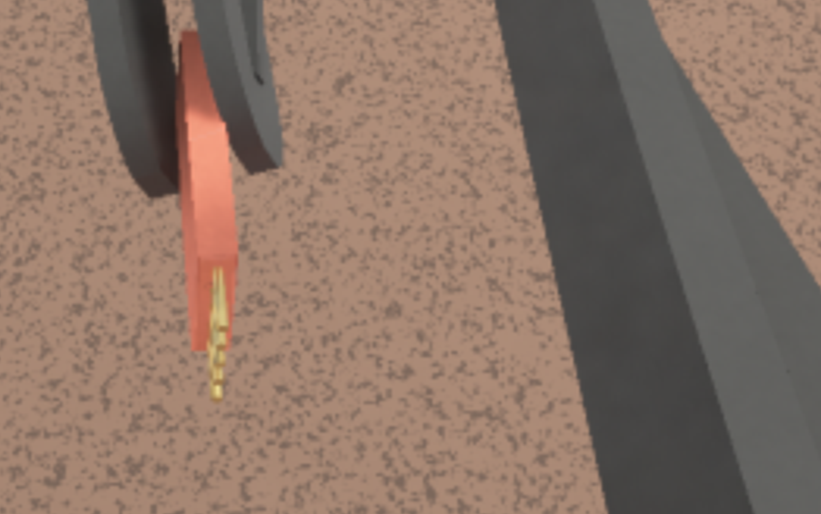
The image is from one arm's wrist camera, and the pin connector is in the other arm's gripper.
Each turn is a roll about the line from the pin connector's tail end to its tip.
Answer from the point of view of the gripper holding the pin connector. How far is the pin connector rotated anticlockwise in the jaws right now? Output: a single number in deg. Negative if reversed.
19
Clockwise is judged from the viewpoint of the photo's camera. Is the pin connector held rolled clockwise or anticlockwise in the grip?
Clockwise
